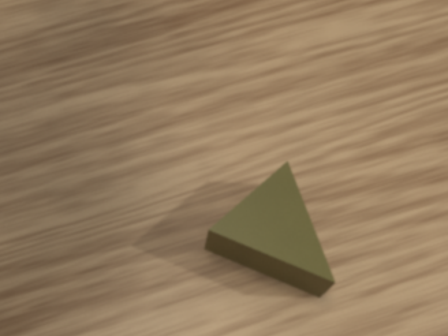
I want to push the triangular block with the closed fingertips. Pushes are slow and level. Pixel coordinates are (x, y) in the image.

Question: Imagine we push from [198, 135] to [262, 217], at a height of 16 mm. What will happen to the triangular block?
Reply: It slides along with almost no turn.
